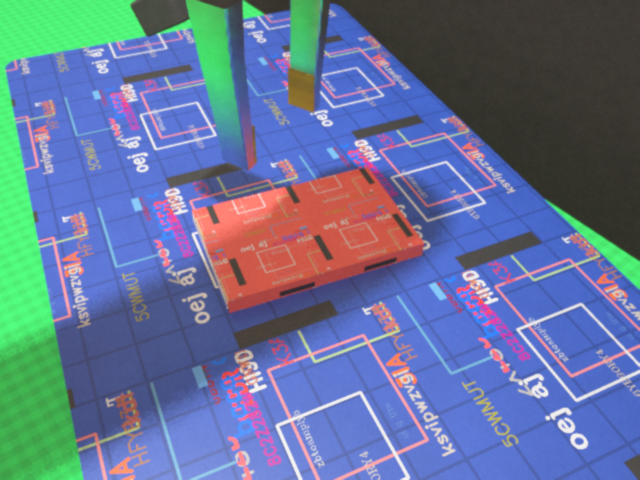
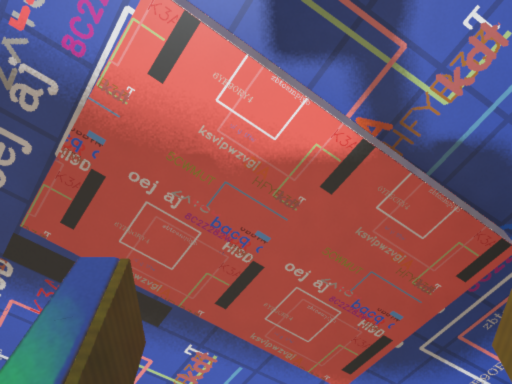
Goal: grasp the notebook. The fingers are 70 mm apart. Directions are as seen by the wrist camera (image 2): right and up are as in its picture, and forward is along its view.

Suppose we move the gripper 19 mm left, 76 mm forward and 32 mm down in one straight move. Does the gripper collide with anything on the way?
No.

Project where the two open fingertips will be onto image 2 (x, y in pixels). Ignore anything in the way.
(141, 341) and (336, 342)

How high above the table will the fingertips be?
32 mm

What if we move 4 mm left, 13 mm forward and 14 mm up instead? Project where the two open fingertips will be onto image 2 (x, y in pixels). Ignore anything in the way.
(135, 223) and (452, 223)
